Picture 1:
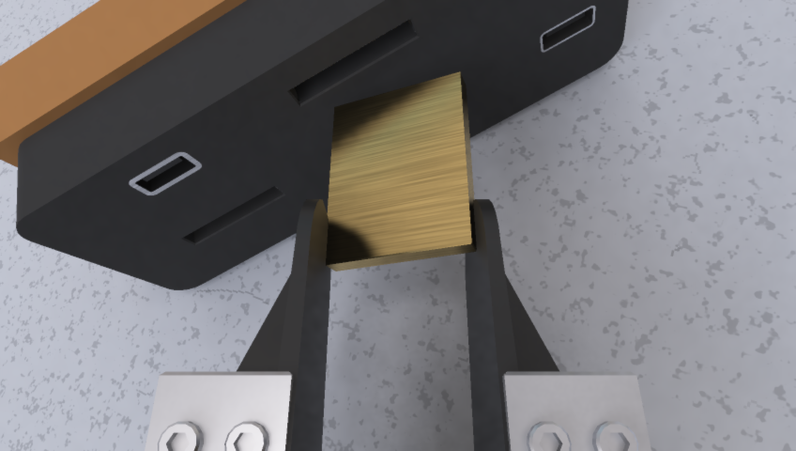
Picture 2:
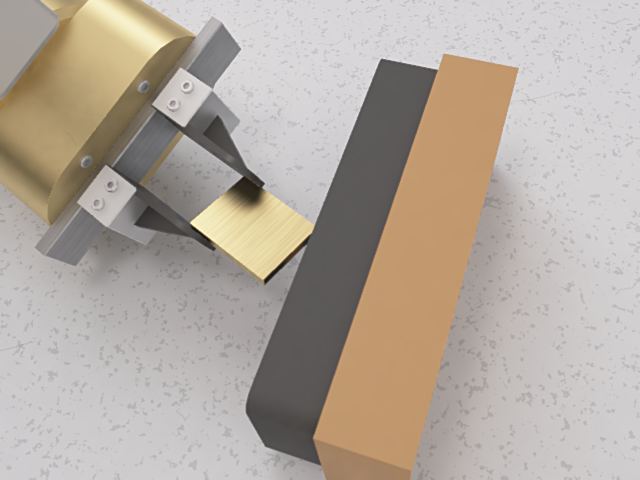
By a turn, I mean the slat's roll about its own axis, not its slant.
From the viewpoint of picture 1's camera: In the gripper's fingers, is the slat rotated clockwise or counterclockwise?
counterclockwise
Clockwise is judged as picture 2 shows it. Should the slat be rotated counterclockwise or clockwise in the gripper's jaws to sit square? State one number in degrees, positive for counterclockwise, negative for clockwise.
23
